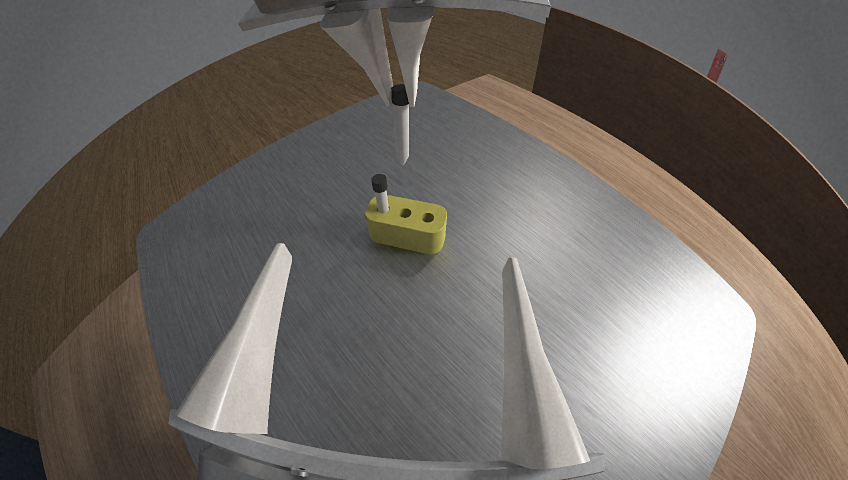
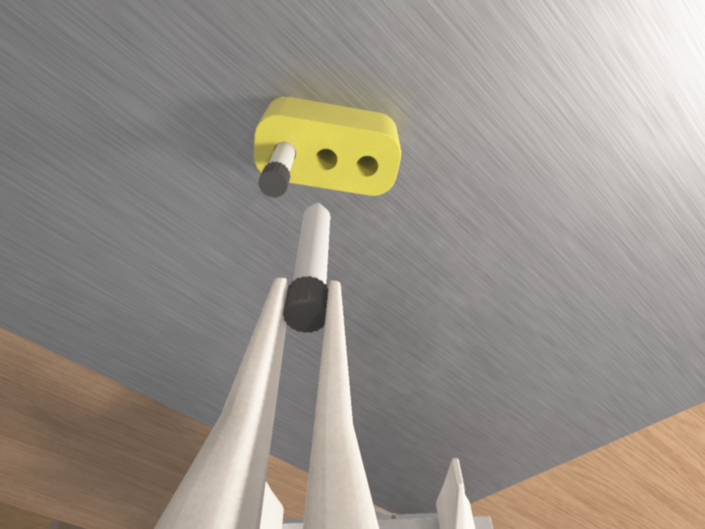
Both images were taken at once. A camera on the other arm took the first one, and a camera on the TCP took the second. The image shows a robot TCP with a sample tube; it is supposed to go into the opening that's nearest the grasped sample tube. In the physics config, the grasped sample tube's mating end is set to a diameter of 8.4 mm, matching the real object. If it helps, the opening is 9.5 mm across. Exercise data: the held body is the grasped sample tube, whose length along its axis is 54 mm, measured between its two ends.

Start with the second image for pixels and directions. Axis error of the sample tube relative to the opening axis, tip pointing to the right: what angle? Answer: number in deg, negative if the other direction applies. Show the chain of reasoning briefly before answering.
Tip at [317, 205]
50 mm back along its center line: [307, 304]
If it were straight, that would be at [301, 305]
The difference has a component of 5.7 px to the right
At about 4.18 px/mm, that's 5.7 / 4.18 = 1.4 mm
Its rear end leans asin(1.4 / 50) = 2° that way, so its tip points to the left
Final answer: -2
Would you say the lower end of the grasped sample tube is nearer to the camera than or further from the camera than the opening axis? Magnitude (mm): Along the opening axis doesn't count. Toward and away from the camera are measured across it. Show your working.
The second image: tip at [317, 205], opening at [326, 159]
The first image: tip at [402, 164], opening at [405, 212]
Let g be the gap along the axis, d the offset away from the second image's camera, and s the offset to the right in the second image
s ≈ -0.2 mm
In the second image it looks 15.3 mm out along the axis: 0.39 g + 0.92 d = 15.3
In the first image it looks 31.5 mm out along the axis: 0.67 g - 0.69 d - 0.28 s = 31.5
Solving: g = 44.6 mm, d = -2.3 mm
Final answer: nearer, 2.3 mm
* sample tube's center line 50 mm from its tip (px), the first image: [401, 95]
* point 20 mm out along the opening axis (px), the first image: [403, 193]
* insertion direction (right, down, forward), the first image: [0.00, 0.60, 0.80]
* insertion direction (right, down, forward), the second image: [0.02, -0.59, 0.81]
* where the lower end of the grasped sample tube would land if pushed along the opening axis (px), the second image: [326, 154]
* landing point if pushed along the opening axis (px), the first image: [405, 210]
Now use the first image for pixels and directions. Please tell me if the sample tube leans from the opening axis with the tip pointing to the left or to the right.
left
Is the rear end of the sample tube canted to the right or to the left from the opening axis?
right
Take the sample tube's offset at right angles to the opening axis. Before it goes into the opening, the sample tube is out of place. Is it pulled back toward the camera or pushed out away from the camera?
Pushed out
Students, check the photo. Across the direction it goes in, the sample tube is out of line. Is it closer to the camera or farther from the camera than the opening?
Farther
